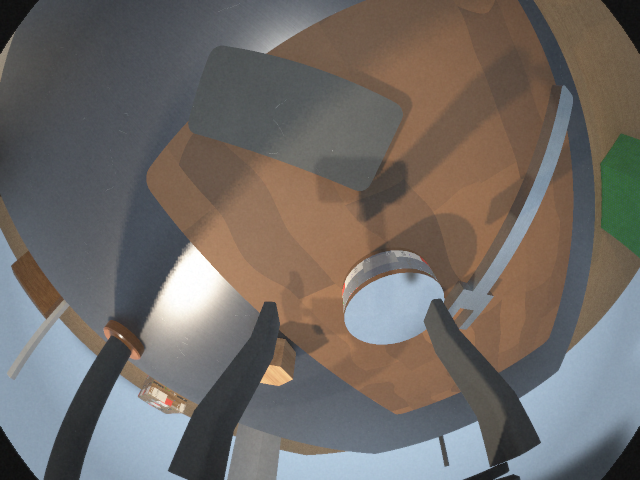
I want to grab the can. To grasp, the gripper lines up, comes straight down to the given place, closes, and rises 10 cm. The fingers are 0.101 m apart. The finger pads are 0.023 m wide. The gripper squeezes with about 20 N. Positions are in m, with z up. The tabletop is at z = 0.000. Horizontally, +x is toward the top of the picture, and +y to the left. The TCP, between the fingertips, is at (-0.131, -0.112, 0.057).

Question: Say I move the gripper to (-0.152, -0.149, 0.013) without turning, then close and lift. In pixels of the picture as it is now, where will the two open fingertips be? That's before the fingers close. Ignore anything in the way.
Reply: (332, 294) and (441, 290)

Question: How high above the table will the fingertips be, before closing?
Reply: 0.013 m

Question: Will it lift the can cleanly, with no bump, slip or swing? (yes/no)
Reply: yes

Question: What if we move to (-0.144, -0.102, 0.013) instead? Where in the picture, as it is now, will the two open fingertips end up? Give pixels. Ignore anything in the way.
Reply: (277, 285) and (396, 285)

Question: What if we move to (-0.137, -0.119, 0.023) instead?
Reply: (295, 287) and (419, 285)

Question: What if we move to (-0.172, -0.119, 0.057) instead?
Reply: (293, 349) and (419, 345)

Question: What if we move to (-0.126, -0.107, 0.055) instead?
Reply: (270, 305) and (421, 304)

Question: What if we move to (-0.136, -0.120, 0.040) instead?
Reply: (293, 301) and (426, 298)

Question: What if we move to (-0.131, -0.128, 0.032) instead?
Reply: (304, 290) and (434, 287)

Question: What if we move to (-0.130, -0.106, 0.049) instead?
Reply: (271, 303) and (416, 302)

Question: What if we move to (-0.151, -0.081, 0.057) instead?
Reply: (240, 328) and (379, 332)
